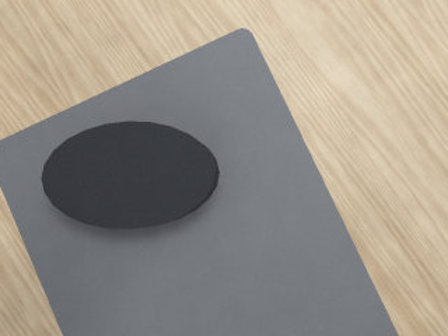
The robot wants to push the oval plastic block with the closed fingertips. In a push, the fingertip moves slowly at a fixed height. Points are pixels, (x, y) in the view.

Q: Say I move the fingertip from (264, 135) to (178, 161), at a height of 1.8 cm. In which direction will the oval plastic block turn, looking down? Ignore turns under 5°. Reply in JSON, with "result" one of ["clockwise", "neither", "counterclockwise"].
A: {"result": "neither"}
